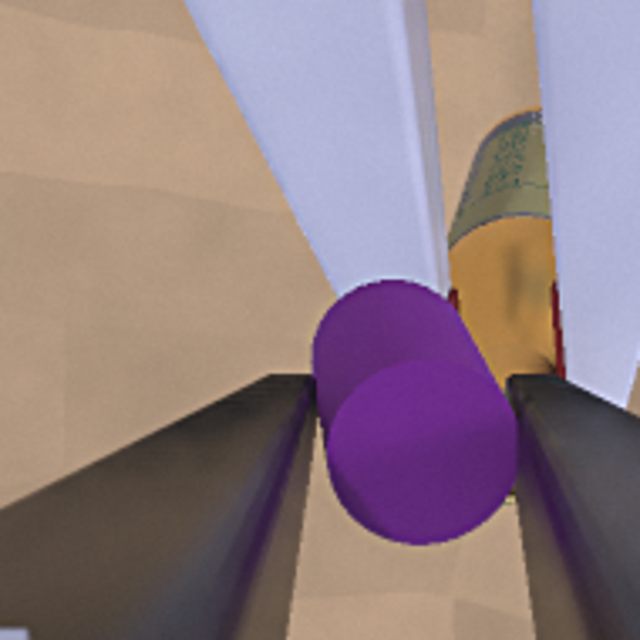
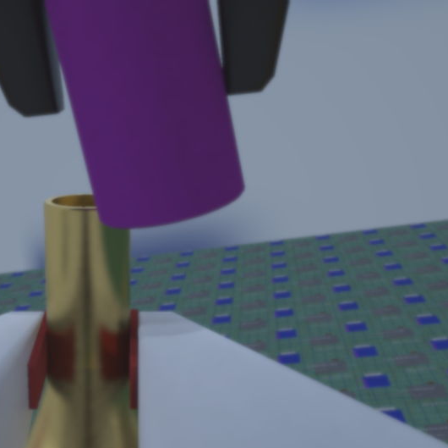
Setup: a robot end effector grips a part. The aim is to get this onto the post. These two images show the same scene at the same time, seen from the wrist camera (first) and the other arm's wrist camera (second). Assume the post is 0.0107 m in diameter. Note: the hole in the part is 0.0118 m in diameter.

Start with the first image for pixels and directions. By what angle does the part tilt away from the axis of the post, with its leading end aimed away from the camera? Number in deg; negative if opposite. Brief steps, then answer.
Leading end at (390, 356)
20 mm back along its center line: (412, 418)
If it were straight, that would be at (362, 436)
The difference has a component of 26.0 px towards the camera
At about 10.51 px/mm, that's 26.0 / 10.51 = 2.5 mm
Its tail end leans asin(2.5 / 20) = 7° that way, so its leading end points away from the camera
Answer: 7
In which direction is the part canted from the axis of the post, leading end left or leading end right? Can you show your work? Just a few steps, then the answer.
Leading end at (390, 356)
20 mm back along its center line: (412, 418)
If it were straight, that would be at (362, 436)
The difference has a component of 44.9 px right
At about 11.48 px/mm, that's 44.9 / 11.48 = 3.9 mm
Its tail end leans asin(3.9 / 20) = 11° that way, so its leading end points left
Answer: Left
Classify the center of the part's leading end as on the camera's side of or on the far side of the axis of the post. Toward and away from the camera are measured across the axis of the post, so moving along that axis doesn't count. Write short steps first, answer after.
The first image: leading end at (390, 356), post at (502, 458)
The second image: leading end at (171, 204), post at (87, 200)
Let g be the gap along the axis, d the offset away from the first image's camera, and s the offset to the right in the first image
s ≈ -13.4 mm
In the first image it looks -8.4 mm out along the axis: 0.41 g + 0.91 d + 0.09 s = -8.4
In the second image it looks -0.5 mm out along the axis: 0.98 g + 0.17 d + 0.07 s = -0.5
Solving: g = 2.0 mm, d = -8.8 mm
Answer: Camera's side
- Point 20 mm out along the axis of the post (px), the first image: (490, 548)
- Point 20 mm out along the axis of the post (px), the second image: (84, 32)
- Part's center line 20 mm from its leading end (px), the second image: (129, 14)
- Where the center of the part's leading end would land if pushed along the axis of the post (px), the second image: (171, 221)
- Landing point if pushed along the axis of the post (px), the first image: (393, 350)
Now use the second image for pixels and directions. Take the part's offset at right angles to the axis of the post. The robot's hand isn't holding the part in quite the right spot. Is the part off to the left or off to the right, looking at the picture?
It's off to the right.
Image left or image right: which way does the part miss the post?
Image right
